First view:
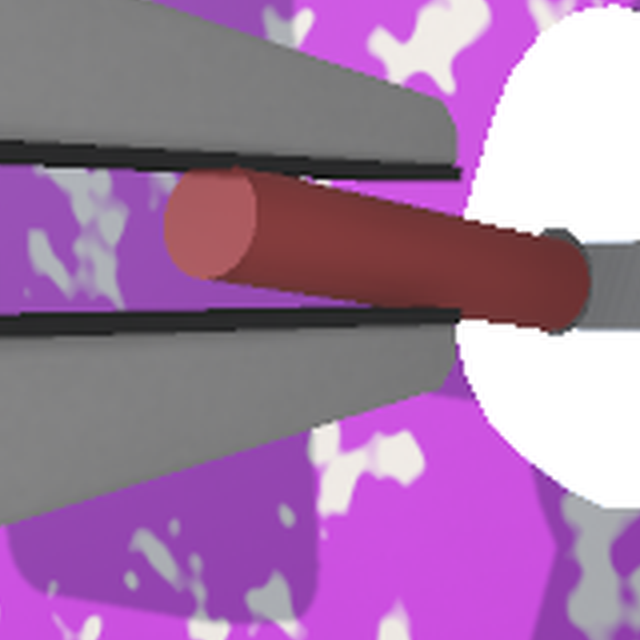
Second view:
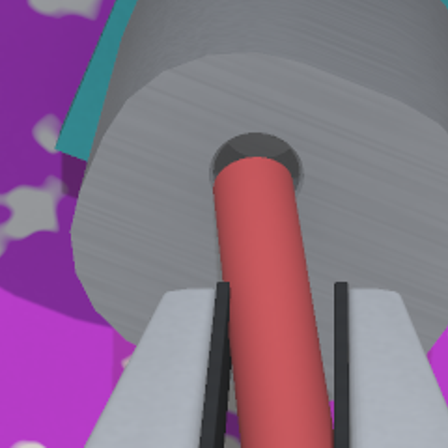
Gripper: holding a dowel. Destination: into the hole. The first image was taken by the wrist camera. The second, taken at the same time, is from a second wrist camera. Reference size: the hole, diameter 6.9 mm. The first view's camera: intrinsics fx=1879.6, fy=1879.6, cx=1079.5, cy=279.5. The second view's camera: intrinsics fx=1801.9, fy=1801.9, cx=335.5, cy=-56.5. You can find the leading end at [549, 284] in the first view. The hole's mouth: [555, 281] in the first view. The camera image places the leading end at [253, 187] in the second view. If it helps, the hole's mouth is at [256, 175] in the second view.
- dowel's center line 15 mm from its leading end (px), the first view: [398, 255]
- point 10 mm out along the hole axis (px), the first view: [431, 282]
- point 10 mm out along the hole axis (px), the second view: [250, 239]
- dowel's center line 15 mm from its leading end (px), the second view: [272, 326]
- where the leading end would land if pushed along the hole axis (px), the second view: [253, 181]
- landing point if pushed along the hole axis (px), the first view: [560, 284]

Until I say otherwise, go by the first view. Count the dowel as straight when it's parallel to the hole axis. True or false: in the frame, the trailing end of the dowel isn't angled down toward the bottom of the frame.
True

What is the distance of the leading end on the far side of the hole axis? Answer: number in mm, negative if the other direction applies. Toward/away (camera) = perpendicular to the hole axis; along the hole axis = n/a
-0.6

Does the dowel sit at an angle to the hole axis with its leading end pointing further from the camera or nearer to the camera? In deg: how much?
14° further

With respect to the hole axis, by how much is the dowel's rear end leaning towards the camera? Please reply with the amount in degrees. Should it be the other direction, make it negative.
+14

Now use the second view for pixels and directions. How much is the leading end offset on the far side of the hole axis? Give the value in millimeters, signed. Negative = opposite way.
+0.6

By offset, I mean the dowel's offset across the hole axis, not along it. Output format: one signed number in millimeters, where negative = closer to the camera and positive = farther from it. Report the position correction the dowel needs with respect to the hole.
-0.6
